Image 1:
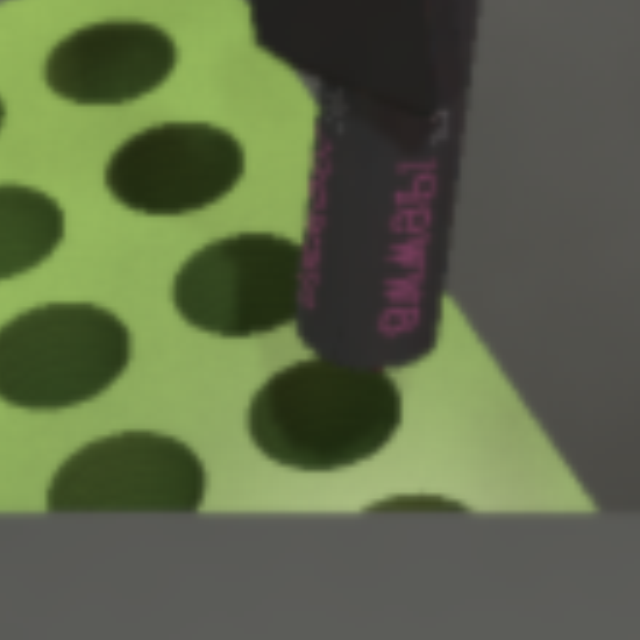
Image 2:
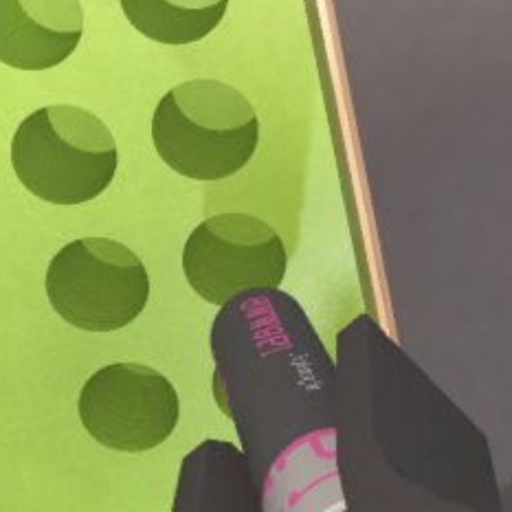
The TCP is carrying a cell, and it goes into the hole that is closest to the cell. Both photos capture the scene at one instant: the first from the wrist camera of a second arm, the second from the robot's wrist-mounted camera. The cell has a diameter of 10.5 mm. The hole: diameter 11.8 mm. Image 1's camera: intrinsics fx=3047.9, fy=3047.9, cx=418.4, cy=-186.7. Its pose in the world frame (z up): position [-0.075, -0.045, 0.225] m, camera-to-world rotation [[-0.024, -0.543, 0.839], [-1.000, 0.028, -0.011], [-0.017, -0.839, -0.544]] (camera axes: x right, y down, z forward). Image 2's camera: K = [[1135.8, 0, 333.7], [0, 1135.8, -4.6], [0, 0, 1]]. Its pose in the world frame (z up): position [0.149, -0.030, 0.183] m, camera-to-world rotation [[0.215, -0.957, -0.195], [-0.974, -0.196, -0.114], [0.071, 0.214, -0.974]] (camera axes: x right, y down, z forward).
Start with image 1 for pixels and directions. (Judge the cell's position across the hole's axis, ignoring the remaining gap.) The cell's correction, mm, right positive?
-4 mm
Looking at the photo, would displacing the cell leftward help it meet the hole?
Yes
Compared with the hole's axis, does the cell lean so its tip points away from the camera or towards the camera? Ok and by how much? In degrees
Towards, 10.3 degrees
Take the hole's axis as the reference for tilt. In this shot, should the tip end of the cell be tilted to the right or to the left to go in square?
It should be tilted to the right.
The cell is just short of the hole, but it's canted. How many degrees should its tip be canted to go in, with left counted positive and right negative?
-11.8°
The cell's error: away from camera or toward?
Toward the camera.
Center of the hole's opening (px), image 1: (324, 412)
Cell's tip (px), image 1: (366, 333)
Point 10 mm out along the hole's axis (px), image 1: (310, 315)
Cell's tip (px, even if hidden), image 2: (259, 334)
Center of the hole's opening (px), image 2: (234, 261)
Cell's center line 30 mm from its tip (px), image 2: (320, 472)
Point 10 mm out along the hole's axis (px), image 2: (226, 304)
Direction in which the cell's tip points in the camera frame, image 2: [-0.22, -0.08, 0.97]
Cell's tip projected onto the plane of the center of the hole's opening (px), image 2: (265, 288)
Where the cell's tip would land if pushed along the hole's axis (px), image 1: (378, 432)
